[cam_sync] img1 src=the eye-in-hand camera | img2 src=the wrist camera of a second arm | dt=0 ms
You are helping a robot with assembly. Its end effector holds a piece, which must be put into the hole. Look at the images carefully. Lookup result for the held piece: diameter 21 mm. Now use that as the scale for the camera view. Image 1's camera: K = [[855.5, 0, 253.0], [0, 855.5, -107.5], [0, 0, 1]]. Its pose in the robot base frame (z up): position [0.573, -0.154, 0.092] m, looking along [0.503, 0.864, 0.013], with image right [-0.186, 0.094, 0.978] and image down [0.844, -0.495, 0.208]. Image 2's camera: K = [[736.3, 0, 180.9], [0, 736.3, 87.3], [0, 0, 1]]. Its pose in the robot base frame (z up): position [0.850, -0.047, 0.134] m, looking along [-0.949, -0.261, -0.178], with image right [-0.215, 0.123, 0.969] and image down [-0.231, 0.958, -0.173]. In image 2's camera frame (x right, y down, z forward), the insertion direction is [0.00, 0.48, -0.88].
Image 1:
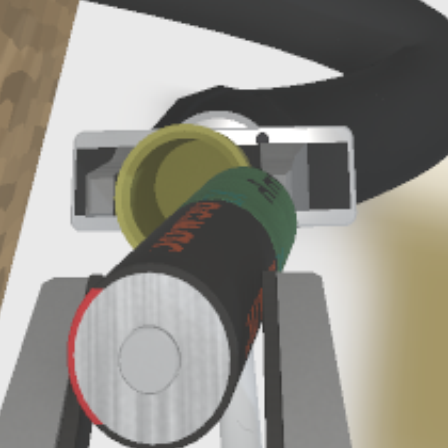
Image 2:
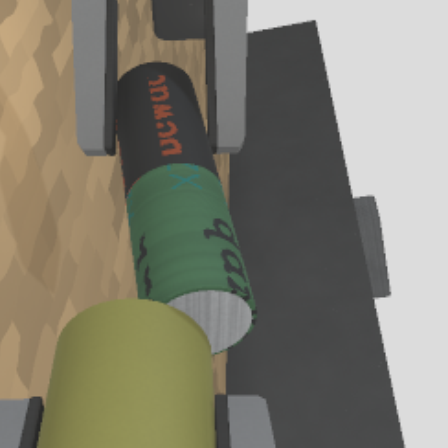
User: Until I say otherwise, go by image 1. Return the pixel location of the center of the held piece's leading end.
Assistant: (244, 221)
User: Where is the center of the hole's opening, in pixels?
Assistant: (184, 195)
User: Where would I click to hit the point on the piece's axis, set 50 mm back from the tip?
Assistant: (188, 302)
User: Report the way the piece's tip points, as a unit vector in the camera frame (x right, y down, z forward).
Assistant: [0.15, 0.15, 0.98]
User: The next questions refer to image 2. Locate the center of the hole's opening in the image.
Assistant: (133, 356)
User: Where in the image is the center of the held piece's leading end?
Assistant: (200, 325)
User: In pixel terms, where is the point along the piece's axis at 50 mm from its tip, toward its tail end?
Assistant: (163, 145)
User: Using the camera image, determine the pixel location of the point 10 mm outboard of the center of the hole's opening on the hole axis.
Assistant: (136, 314)
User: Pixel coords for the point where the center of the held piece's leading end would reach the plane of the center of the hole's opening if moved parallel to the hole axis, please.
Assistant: (201, 335)
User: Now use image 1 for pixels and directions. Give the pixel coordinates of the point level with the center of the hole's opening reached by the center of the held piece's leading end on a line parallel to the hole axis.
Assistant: (244, 220)
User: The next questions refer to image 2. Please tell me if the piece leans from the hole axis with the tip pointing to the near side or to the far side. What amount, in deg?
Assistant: far side, 8°
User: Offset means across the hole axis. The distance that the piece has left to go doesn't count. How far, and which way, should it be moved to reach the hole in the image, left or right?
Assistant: 12 mm left
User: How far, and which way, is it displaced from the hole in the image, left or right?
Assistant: 12 mm right
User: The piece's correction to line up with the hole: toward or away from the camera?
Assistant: Away
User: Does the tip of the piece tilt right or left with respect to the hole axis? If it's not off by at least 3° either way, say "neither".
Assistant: right
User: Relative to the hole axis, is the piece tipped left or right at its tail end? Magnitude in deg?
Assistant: left, 9°
